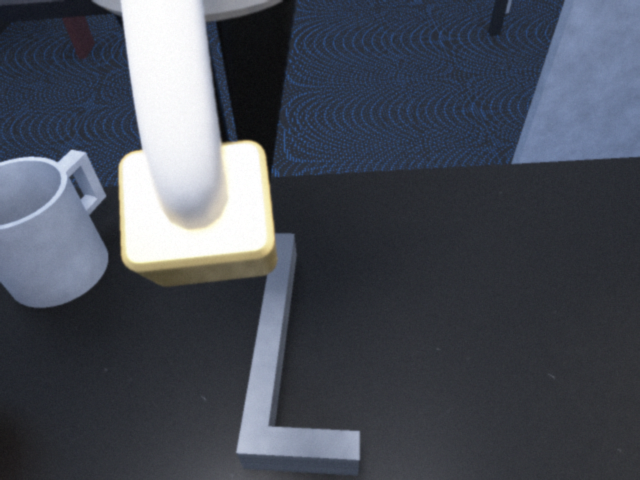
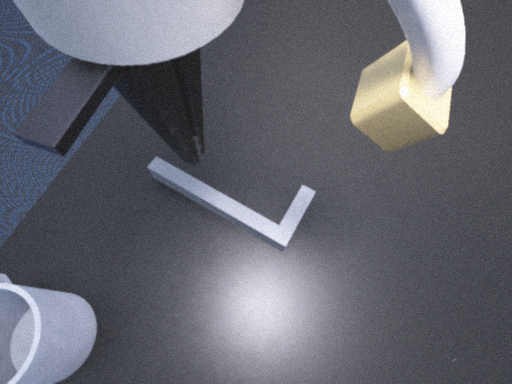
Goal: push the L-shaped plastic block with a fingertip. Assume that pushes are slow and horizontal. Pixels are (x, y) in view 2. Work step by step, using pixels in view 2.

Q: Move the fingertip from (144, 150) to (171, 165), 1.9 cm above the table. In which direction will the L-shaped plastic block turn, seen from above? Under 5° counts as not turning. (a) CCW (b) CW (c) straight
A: Center of mass: (236, 205)
The line of the push goes through the center of mass.
That leaves almost no lever to turn it.
Answer: c
